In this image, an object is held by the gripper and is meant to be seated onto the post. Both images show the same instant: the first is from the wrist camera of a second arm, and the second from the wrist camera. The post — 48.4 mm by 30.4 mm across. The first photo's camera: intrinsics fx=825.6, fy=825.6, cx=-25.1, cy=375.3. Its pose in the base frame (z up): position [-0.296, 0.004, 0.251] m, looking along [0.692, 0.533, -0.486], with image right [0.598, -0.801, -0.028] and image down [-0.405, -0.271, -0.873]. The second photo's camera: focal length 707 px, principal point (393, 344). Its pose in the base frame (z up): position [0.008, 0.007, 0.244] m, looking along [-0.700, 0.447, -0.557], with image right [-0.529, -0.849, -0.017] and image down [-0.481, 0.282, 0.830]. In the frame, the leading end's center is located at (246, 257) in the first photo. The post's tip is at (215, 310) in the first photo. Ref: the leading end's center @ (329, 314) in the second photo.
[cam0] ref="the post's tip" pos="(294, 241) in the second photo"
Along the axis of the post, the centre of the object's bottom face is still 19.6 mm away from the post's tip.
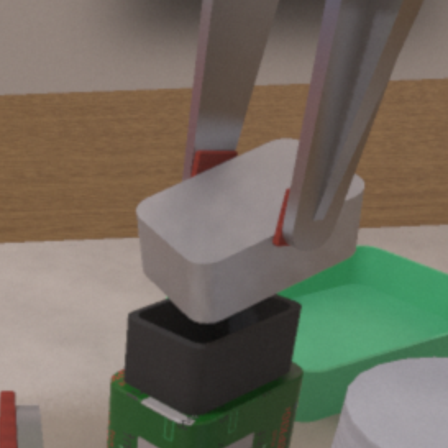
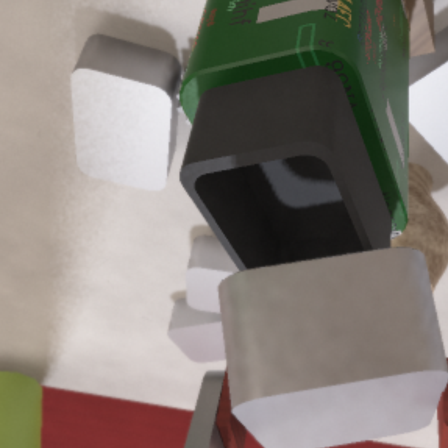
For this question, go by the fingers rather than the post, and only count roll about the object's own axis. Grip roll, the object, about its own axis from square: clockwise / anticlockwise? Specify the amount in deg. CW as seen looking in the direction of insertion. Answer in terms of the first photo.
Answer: 1 degree clockwise

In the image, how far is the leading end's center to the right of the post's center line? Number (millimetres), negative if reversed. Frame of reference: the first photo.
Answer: 6.6

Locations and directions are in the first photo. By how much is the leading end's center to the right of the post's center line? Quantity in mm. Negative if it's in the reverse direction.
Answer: 6.6

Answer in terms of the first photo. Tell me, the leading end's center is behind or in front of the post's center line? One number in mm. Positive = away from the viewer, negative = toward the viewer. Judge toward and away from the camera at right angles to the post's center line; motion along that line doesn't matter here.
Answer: -5.9

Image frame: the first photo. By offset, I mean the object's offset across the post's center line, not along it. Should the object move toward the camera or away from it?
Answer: away

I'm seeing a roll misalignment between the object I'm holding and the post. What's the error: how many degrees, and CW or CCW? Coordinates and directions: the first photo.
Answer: 15° CW

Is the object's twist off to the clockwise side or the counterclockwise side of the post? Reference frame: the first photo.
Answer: clockwise

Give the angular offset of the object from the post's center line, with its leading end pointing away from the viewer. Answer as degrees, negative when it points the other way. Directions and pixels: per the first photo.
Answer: 19

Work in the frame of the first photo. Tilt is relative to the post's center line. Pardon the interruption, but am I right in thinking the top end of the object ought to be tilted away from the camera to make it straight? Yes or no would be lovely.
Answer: Yes

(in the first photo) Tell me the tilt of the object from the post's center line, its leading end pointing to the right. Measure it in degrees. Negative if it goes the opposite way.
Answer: 6

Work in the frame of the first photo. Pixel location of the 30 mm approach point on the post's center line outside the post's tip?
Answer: (227, 213)

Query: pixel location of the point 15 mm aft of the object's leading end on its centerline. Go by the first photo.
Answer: (246, 214)

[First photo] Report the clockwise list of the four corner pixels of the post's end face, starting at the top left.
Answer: (121, 315), (227, 275), (308, 305), (200, 351)

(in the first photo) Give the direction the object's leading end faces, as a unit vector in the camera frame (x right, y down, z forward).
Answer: [0.22, 0.68, 0.70]

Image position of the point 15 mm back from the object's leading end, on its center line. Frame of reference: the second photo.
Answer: (342, 390)

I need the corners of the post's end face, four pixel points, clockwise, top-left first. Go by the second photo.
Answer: (169, 167), (326, 136), (394, 300), (271, 318)

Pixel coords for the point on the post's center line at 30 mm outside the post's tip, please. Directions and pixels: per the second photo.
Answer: (278, 364)

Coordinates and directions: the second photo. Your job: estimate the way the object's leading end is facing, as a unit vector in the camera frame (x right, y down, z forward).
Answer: [-0.18, -0.94, 0.29]

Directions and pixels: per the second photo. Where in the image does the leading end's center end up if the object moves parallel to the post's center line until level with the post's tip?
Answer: (336, 237)

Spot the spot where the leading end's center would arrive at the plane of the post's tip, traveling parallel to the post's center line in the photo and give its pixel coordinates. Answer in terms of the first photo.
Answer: (237, 320)

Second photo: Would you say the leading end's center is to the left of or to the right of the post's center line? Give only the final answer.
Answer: Right

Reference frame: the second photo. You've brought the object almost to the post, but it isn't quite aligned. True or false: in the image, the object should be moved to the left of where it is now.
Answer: True

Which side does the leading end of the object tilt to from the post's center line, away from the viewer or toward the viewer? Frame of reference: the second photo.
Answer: Toward
